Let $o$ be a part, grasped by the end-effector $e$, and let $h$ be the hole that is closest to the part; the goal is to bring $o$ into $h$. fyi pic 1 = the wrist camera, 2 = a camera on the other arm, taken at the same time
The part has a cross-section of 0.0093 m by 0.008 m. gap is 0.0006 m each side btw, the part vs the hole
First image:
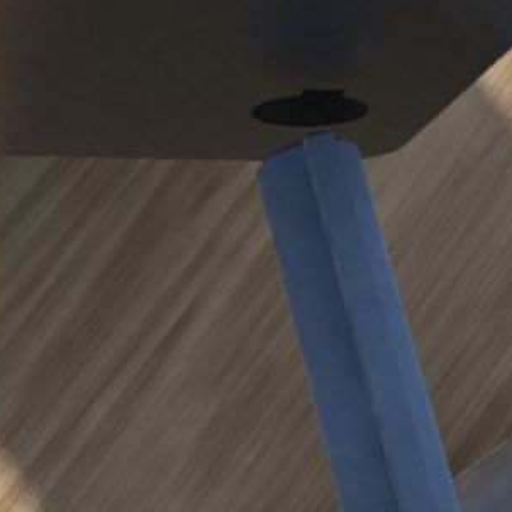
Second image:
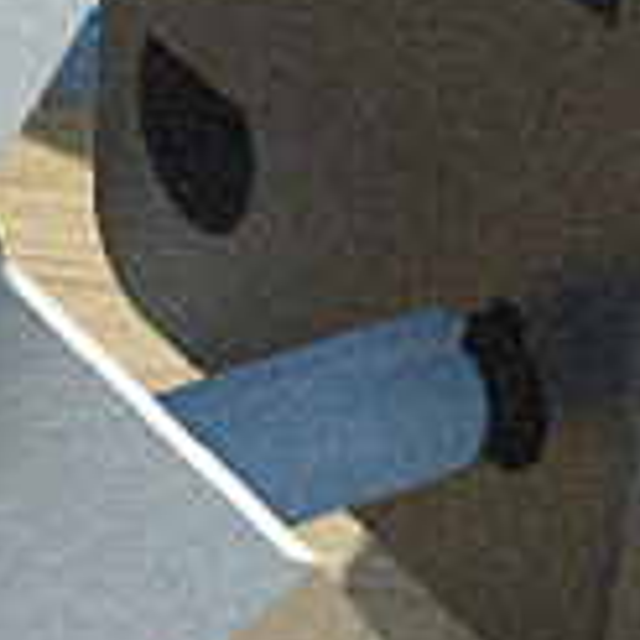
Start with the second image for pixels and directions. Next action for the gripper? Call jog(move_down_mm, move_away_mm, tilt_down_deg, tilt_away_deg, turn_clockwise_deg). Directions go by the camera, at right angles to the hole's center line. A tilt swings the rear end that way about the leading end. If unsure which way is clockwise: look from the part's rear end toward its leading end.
jog(0.8, 0.0, -1, 14, 0)
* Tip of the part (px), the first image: (305, 156)
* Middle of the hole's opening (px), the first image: (309, 111)
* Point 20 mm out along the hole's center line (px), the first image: (316, 371)
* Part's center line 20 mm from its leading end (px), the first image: (373, 412)
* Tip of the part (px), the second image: (437, 397)
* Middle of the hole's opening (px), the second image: (498, 393)
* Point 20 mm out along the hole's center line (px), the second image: (184, 494)
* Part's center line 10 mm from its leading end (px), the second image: (308, 441)
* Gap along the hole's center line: 3.7 mm
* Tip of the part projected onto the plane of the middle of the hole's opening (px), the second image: (493, 379)
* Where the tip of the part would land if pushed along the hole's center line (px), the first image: (304, 109)
